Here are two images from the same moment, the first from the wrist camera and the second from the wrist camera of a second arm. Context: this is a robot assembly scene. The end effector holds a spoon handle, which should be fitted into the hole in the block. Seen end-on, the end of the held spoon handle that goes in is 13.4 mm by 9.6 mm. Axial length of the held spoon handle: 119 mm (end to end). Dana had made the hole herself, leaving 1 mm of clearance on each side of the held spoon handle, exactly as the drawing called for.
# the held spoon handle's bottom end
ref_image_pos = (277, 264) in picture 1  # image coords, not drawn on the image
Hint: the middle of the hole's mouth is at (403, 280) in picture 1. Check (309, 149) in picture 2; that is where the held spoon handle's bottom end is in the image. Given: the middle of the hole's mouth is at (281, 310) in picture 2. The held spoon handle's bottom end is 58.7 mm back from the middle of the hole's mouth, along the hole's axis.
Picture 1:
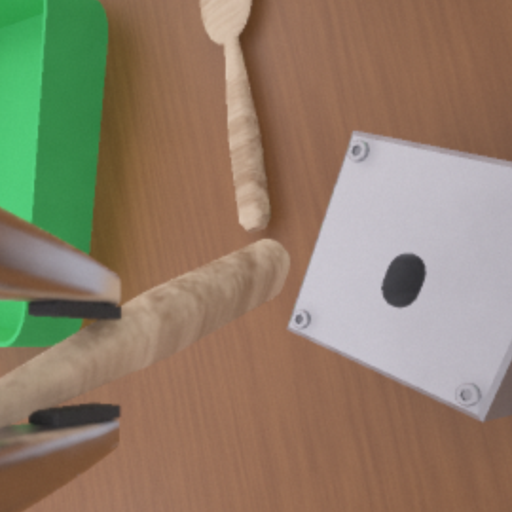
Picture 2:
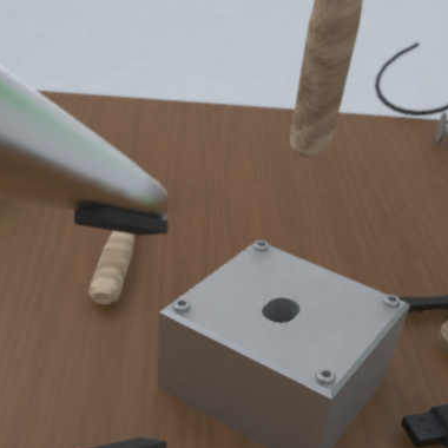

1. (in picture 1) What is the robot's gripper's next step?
Tilt the spoon handle's rear end 19 degrees up in the image and 6 degrees away from the camera, pivoting on its leading end. Turn it 12 degrees counterclockwise, as seen from its rear end. Then push it straight in.
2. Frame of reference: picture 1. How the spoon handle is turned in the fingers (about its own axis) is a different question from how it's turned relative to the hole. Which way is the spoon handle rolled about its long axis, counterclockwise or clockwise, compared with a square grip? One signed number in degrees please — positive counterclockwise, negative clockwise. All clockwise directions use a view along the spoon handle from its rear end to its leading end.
-33
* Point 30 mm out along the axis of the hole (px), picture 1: (346, 273)
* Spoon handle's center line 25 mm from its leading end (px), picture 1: (206, 299)
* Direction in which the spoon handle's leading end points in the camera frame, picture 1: [0.64, -0.39, 0.66]
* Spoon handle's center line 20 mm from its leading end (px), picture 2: (320, 91)
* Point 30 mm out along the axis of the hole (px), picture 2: (294, 235)
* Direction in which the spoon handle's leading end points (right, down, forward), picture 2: [-0.04, 0.49, 0.87]
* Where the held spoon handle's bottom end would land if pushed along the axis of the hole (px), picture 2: (281, 310)
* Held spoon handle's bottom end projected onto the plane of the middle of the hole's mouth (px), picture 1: (403, 280)
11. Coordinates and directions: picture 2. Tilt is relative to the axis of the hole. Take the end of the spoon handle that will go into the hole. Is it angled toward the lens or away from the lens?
Away from the lens
